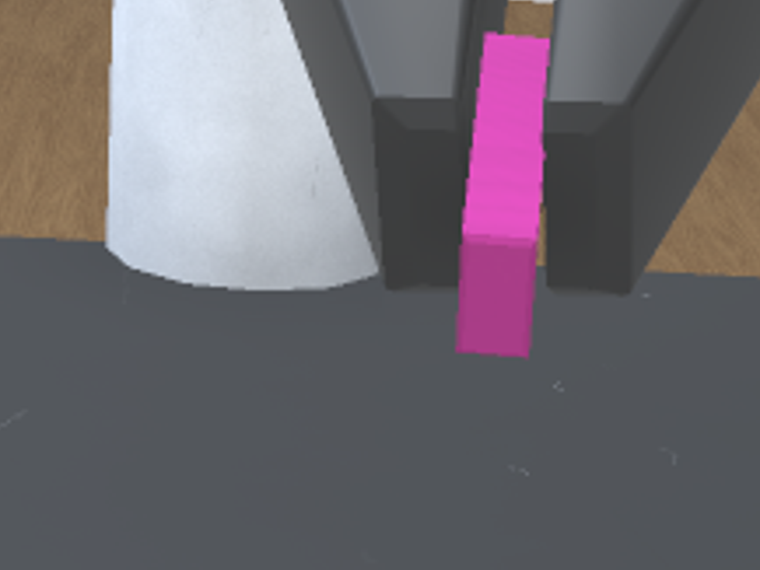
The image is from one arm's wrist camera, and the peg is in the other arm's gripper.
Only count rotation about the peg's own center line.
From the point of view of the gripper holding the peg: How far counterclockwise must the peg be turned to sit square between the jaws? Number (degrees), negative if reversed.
-5
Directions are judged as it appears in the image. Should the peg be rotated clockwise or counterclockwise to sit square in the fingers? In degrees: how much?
Counterclockwise, 5°
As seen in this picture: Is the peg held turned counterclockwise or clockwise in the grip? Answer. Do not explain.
Clockwise
